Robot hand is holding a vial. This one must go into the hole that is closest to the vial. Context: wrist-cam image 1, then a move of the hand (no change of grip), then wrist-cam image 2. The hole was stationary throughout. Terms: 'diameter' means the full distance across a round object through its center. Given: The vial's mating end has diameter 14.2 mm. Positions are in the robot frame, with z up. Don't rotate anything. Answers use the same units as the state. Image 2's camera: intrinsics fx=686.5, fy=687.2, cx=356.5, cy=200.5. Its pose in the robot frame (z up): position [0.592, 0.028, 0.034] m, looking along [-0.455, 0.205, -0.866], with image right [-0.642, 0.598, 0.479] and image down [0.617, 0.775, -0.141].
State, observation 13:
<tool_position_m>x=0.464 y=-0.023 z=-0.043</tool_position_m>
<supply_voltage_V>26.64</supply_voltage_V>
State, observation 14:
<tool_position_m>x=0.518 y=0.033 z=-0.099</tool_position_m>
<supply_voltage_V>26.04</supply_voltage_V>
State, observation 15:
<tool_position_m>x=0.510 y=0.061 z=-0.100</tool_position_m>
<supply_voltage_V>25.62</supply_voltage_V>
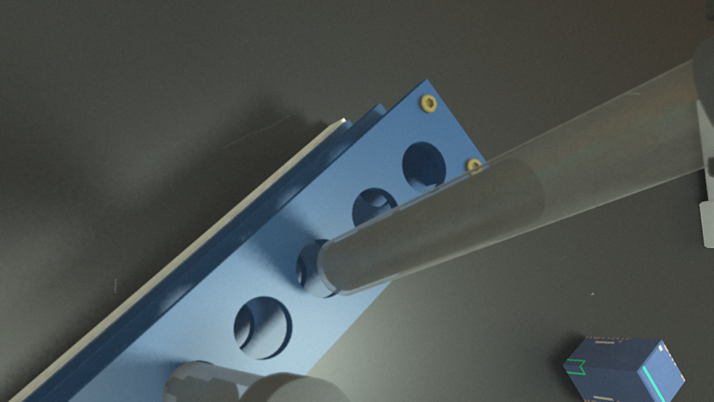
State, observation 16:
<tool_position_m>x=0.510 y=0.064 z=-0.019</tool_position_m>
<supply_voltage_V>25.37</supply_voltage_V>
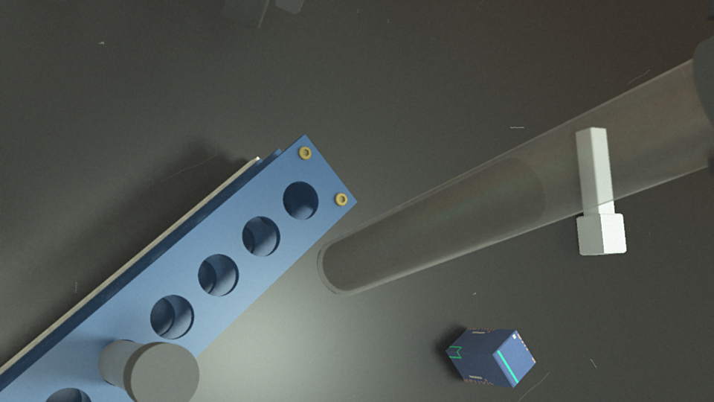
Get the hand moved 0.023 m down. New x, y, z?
x=0.510 y=0.064 z=-0.042
